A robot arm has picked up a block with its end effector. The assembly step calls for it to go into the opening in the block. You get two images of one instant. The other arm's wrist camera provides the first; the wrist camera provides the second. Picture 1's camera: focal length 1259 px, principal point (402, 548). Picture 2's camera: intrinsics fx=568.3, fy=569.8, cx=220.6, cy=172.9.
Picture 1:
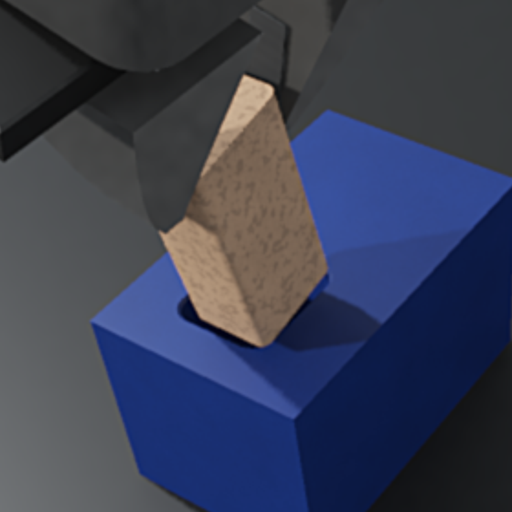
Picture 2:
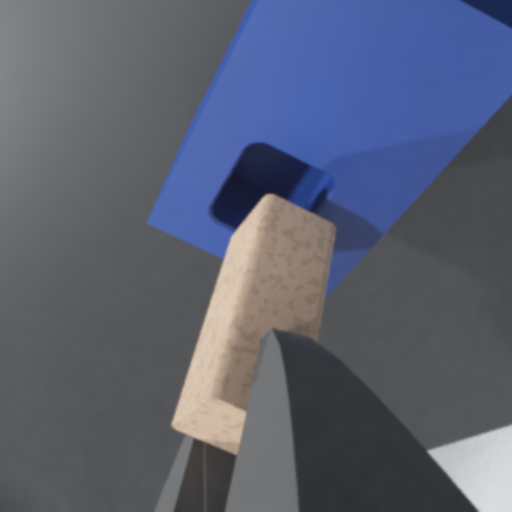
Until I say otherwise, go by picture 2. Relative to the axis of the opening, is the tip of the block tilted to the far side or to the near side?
Near side
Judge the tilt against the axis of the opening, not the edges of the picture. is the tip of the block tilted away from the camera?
no
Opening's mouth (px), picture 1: (255, 292)
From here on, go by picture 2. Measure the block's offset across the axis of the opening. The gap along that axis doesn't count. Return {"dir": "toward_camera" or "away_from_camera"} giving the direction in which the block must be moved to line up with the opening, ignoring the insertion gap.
{"dir": "toward_camera"}
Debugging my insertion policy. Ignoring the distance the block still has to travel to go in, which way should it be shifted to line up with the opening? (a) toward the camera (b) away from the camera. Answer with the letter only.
a
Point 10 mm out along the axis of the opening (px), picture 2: (264, 225)
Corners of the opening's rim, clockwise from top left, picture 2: (252, 138), (340, 181), (284, 253), (206, 217)
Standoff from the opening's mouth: 6.0 mm
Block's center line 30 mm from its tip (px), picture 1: (226, 195)
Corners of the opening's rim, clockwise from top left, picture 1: (171, 311), (252, 236), (337, 272), (258, 351)
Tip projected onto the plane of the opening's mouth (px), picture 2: (283, 218)
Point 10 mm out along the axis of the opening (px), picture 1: (249, 257)
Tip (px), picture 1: (263, 290)
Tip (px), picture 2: (281, 233)
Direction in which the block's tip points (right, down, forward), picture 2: [0.26, -0.71, 0.65]
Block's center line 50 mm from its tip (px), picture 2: (232, 429)
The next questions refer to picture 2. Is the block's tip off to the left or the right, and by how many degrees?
The right, 3.6°
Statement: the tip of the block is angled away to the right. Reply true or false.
true
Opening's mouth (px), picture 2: (269, 200)
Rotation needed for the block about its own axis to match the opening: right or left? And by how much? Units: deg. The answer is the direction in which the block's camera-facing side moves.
Left, 0.8 degrees
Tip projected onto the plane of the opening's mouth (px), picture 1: (266, 311)
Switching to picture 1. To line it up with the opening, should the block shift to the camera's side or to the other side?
the other side
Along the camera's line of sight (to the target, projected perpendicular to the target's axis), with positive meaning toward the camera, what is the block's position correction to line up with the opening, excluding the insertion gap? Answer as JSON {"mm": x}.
{"mm": -6.7}
